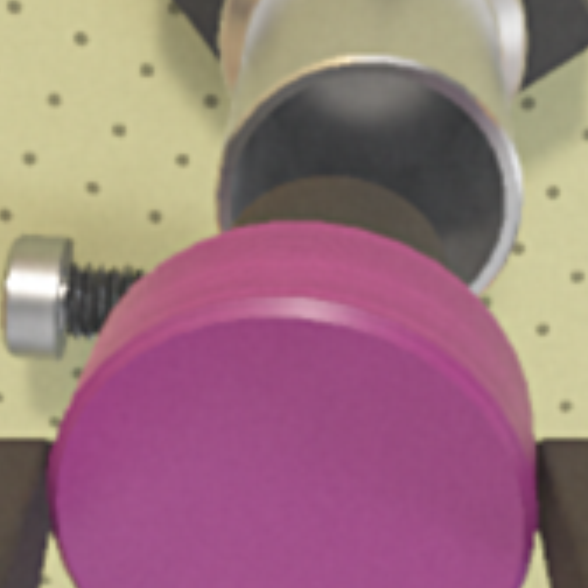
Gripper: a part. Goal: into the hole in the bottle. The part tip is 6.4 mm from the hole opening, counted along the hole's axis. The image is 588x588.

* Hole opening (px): [367, 206]
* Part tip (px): [333, 287]
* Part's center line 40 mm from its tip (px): [289, 517]
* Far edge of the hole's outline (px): [361, 328]
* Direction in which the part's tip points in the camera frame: [0.10, -0.51, 0.86]
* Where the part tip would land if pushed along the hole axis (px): [335, 258]
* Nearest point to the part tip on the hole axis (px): [366, 234]
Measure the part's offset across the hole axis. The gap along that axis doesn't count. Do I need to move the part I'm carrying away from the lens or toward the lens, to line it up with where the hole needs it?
I need to move it toward the lens.
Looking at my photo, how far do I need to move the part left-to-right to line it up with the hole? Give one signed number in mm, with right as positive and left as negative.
+3 mm
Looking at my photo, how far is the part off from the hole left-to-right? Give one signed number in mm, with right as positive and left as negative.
-3 mm
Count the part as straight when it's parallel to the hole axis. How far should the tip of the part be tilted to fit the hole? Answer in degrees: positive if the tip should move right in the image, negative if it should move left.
-3°
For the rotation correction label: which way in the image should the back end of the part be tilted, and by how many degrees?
Right, 3°
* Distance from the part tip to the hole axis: 0.6 cm
